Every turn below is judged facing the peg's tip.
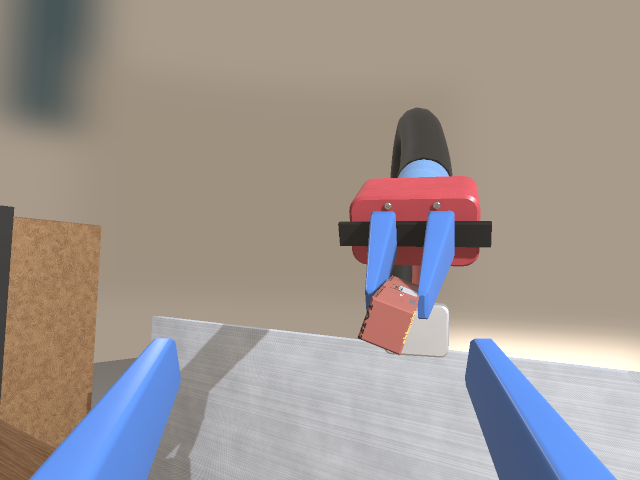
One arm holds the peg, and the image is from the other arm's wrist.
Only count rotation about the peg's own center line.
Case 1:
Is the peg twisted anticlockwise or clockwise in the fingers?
clockwise

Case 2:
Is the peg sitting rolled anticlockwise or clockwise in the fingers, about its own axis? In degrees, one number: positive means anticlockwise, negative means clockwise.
-19
